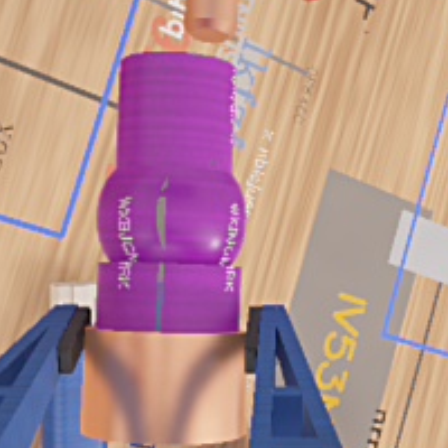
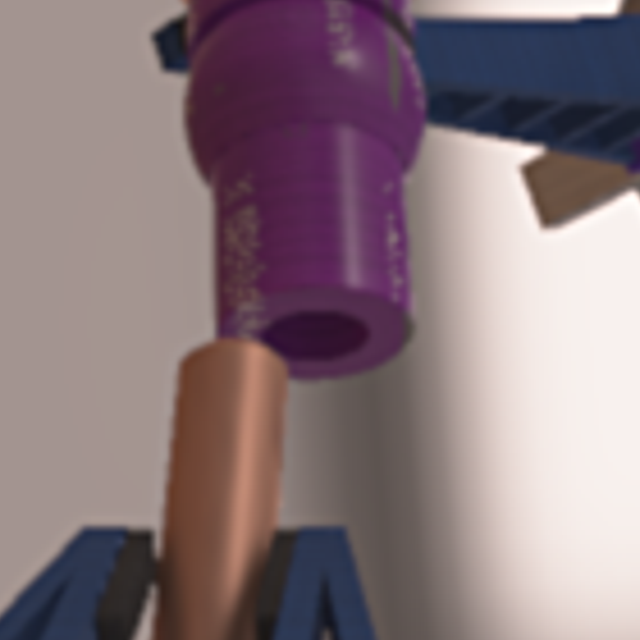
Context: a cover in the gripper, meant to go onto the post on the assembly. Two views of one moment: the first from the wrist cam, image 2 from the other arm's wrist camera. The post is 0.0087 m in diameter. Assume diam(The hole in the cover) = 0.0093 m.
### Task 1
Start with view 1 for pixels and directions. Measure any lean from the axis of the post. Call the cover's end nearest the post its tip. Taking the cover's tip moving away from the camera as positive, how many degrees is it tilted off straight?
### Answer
-8°

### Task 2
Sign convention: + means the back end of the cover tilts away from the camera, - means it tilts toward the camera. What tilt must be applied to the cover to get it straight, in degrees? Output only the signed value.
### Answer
-8

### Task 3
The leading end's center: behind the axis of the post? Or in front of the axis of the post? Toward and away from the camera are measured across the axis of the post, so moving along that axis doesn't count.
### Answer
In front

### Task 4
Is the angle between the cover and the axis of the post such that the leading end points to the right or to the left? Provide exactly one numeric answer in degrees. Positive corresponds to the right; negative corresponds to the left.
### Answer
-2

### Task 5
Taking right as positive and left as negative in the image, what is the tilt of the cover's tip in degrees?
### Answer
-2°

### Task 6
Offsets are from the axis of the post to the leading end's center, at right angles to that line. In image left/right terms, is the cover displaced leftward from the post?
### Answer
Yes

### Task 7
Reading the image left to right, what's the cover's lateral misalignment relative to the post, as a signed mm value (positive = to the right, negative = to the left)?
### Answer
-4.4 mm

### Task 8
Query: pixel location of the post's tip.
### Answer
(209, 35)

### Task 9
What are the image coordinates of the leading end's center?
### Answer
(178, 64)

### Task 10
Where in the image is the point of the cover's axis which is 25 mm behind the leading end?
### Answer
(171, 233)

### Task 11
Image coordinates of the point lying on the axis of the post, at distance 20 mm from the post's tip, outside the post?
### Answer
(200, 156)

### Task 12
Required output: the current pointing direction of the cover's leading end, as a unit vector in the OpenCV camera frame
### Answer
[0.03, -1.00, 0.06]

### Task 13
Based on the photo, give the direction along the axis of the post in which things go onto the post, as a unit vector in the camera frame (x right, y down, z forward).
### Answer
[0.06, -0.98, 0.20]

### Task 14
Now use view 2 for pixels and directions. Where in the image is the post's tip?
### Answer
(234, 359)

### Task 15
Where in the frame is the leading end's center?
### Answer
(315, 336)

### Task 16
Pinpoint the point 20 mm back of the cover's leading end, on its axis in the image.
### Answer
(306, 141)

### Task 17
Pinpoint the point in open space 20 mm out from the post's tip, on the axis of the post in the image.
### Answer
(250, 163)

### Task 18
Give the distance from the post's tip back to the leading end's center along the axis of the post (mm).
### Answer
9.0

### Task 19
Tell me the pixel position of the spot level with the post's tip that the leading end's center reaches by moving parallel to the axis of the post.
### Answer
(310, 426)

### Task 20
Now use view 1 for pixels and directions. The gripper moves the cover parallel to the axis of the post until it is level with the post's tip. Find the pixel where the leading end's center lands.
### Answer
(183, 7)
